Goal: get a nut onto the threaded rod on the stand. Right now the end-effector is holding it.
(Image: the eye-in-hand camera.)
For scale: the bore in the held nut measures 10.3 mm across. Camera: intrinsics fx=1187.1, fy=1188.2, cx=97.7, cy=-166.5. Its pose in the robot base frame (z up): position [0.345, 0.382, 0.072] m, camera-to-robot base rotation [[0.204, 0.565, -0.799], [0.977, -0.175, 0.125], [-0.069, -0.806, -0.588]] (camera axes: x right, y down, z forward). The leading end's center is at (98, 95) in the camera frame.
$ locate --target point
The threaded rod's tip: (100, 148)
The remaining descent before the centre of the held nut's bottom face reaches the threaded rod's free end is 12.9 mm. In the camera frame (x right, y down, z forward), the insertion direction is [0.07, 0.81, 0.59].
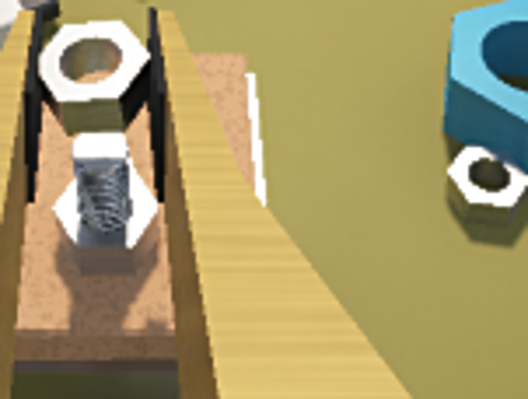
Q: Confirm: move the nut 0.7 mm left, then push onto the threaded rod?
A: Not yet. Swing the nut's back end 4° right, pivoting on its leading end. Then make that move, and slide it straight on.
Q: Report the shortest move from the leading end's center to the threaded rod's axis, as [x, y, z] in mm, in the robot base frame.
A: [0.0, -0.7, 0.0]
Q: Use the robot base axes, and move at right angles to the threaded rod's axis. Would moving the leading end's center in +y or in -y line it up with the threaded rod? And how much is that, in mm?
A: 0.7 mm -y
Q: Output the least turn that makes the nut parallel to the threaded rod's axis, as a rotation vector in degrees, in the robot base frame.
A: [-4, 1, 0]
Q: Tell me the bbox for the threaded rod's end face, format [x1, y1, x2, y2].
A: [71, 126, 128, 171]
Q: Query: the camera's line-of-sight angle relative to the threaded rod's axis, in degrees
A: 39
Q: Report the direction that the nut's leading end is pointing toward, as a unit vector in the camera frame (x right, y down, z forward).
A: [0.15, 0.80, 0.58]
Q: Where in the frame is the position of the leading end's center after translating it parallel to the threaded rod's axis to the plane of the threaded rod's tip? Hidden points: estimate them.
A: (103, 147)
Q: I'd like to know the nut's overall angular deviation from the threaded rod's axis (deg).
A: 4
